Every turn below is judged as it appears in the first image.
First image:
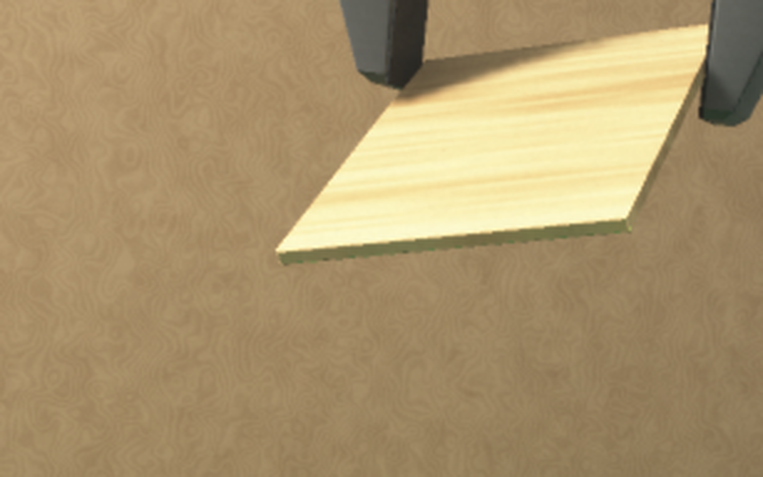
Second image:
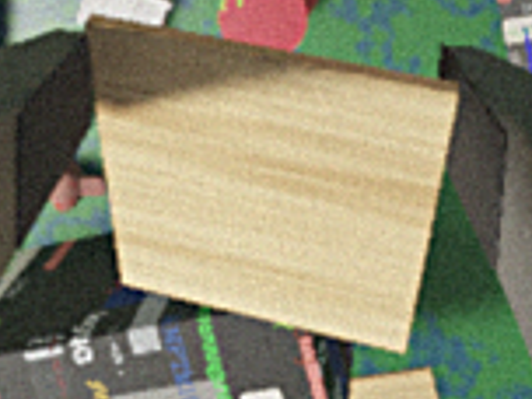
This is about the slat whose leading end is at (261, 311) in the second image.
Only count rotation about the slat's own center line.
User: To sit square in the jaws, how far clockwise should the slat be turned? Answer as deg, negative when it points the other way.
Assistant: 13
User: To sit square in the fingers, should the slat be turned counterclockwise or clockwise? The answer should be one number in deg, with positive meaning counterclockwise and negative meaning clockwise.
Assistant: -13
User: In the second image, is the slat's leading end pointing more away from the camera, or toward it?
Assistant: Away
